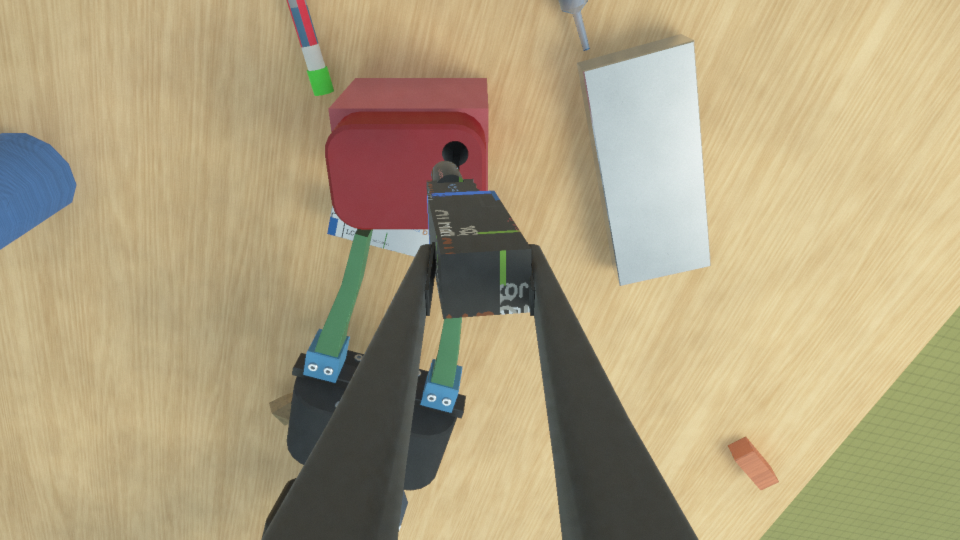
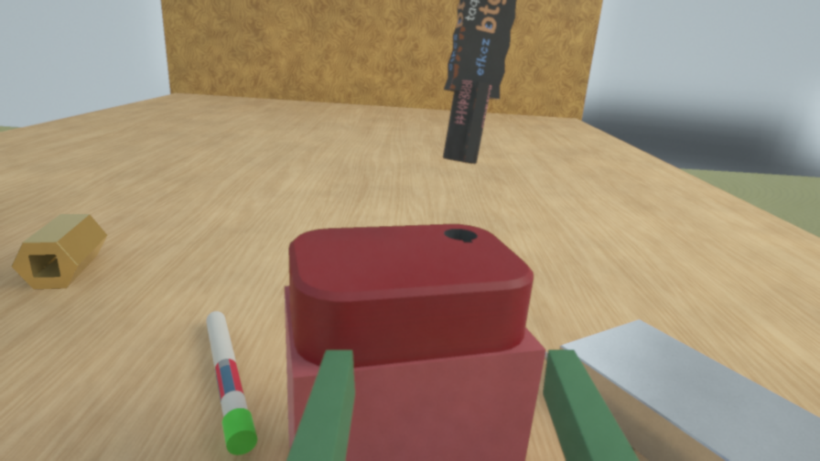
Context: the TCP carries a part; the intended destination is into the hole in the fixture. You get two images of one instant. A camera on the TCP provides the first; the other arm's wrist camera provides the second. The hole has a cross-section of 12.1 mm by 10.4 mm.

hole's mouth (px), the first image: (455, 153)
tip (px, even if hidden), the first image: (445, 174)
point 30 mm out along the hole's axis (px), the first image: (452, 182)
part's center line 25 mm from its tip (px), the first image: (451, 192)
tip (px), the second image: (459, 161)
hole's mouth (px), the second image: (460, 234)
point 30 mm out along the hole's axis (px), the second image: (470, 136)
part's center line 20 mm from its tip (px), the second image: (472, 90)
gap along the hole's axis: 22.8 mm
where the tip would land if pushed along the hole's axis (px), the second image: (452, 234)
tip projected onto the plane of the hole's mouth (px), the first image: (448, 153)
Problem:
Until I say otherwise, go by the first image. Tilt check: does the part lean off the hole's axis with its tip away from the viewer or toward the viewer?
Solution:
away
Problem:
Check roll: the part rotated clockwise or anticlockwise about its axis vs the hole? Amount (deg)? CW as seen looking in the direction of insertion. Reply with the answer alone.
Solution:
0 degrees
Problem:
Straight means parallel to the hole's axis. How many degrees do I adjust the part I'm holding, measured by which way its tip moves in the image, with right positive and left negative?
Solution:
7°
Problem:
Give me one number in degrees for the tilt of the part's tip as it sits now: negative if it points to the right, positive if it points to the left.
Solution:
+7°
